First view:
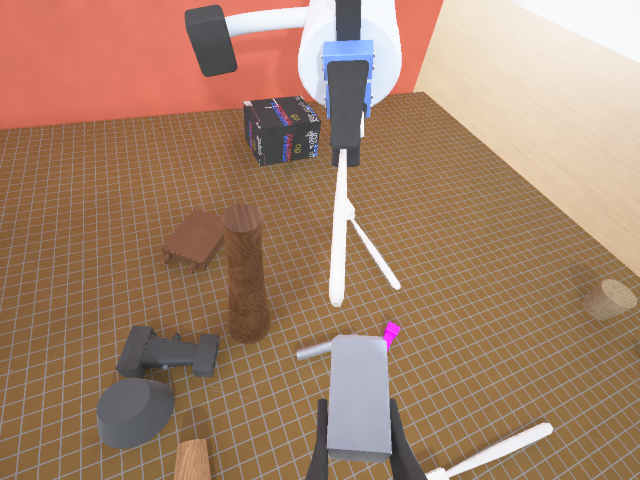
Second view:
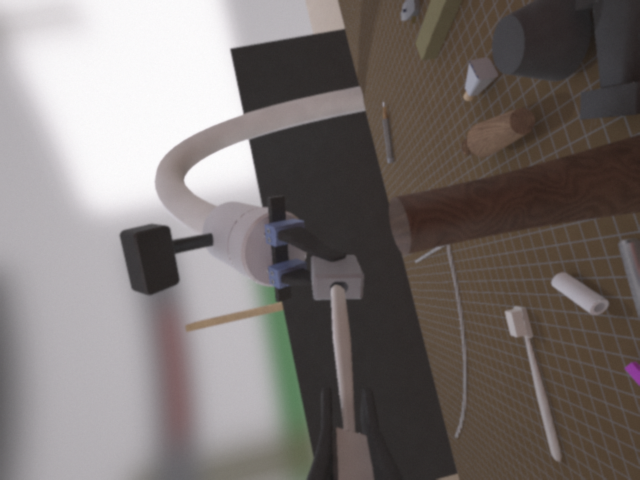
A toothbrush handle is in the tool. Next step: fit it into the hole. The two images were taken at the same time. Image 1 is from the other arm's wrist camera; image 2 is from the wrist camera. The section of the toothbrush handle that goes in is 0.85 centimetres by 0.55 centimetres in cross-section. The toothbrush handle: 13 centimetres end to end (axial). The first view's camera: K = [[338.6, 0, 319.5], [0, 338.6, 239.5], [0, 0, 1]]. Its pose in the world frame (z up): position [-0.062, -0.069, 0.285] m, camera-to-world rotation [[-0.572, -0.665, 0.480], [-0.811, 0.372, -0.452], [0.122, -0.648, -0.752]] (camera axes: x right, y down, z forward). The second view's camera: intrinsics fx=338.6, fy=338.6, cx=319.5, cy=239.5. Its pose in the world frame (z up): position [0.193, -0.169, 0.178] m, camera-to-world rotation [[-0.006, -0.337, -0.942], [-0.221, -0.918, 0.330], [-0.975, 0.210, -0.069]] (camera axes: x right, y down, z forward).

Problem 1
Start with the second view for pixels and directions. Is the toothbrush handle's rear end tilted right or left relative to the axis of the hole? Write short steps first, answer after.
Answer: Leading end at (337, 287)
50 mm back along its center line: (341, 335)
If it were straight, that would be at (349, 335)
The difference has a component of 7.7 px left
At about 2.08 px/mm, that's 7.7 / 2.08 = 3.7 mm
Its rear end leans asin(3.7 / 50) = 4° that way, so its leading end points right
Answer: left
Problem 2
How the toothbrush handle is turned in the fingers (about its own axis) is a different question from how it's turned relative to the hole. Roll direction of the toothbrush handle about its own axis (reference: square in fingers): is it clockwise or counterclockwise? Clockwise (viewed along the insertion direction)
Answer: clockwise
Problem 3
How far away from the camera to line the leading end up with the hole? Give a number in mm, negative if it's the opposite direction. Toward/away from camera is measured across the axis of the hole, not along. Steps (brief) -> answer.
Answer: The second view: leading end at (337, 287), hole at (339, 287)
The first view: leading end at (336, 304), hole at (357, 349)
Let g be the gap along the axis, d the offset away from the second view's camera, and s the offset to the right in the second view
s ≈ -1.0 mm
In the second view it looks -0.2 mm out along the axis: 0.47 g + 0.88 d = -0.2
In the first view it looks 17.9 mm out along the axis: 0.94 g - 0.09 d - 0.32 s = 17.9
Solving: g = 17.8 mm, d = -9.7 mm
Answer: +9.7
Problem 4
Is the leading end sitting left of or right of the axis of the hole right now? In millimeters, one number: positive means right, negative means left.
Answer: -1.0
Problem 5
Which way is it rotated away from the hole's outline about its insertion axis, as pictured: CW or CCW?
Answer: CW
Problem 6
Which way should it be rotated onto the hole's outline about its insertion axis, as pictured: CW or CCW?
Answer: CCW
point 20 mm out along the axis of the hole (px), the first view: (357, 304)
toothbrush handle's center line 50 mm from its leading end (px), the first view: (340, 211)
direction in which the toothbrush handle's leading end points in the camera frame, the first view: [-0.07, 0.84, -0.54]
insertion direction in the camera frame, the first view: [-0.07, 0.79, -0.60]
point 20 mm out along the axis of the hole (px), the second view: (342, 302)
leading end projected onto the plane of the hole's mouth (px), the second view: (334, 275)
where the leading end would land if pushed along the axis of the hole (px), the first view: (334, 345)
